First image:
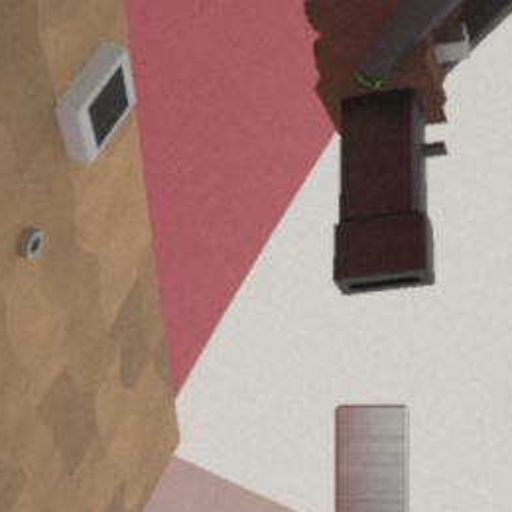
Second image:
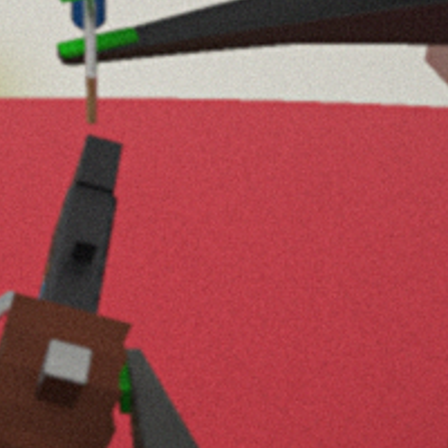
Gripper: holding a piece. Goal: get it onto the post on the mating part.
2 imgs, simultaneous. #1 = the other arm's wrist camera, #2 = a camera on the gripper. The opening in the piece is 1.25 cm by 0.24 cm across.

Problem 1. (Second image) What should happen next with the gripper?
Tilt the piece's tail end 8.9 degrees right, pivoting on its leading end. Twist it 13.9 degrees counterclockwise, as seen from its tail end. Move the piece 1.9 mm to the far side. Then guide it straight on.
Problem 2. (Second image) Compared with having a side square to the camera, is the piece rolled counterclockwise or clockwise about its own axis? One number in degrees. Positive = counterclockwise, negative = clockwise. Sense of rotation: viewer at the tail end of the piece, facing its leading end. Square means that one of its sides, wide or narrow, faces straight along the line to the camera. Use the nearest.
-5.7
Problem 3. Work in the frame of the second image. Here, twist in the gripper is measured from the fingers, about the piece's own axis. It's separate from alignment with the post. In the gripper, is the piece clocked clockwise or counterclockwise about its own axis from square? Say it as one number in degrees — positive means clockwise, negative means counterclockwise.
13.8
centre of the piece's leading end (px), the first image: (384, 283)
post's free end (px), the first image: (372, 405)
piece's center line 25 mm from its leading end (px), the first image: (383, 160)
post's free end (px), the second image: (91, 101)
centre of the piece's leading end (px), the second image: (93, 171)
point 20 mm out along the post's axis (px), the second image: (94, 175)
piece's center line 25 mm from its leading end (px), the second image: (71, 283)
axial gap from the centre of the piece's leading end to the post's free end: 21.0 mm
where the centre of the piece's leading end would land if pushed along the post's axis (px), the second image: (91, 93)
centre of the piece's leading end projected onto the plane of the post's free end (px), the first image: (383, 405)
